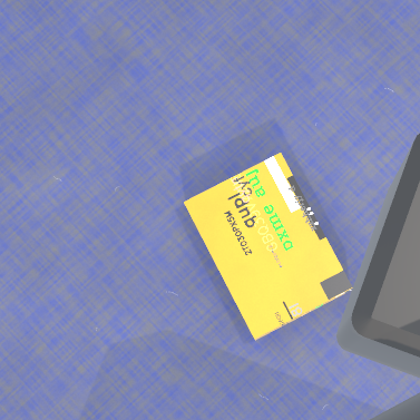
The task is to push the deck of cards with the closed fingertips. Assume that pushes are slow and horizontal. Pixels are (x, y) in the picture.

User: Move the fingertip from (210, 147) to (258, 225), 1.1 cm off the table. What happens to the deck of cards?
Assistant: It slides along with almost no turn.
